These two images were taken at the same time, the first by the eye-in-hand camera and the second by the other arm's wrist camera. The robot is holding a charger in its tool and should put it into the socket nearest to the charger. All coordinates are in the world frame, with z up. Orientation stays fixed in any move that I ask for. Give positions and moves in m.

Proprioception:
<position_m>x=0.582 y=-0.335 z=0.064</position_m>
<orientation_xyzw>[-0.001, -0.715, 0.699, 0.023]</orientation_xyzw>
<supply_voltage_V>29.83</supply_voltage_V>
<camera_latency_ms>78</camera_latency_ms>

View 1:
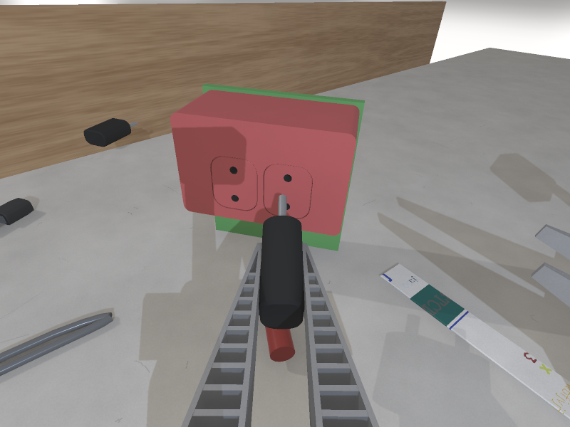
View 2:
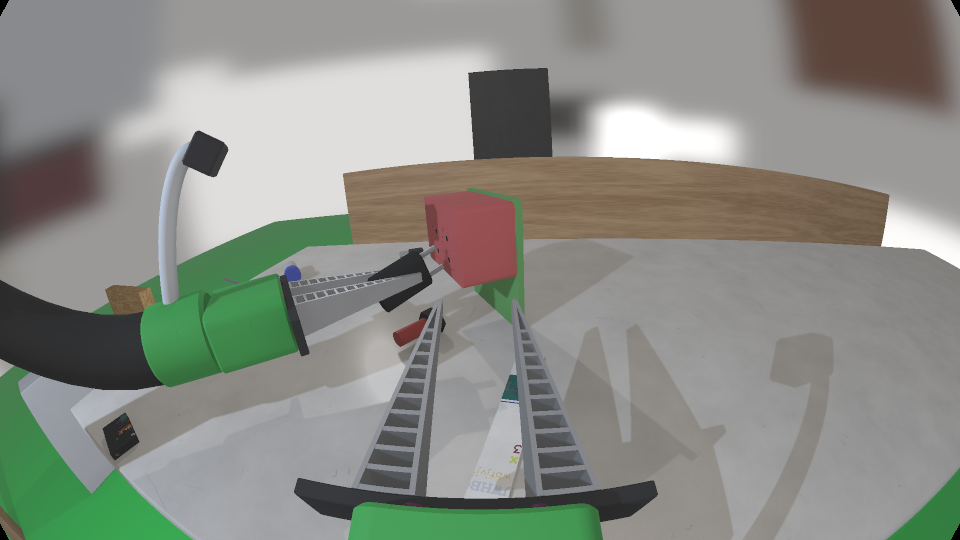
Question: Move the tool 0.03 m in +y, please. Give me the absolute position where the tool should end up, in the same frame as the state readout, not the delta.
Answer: x=0.582 y=-0.305 z=0.064
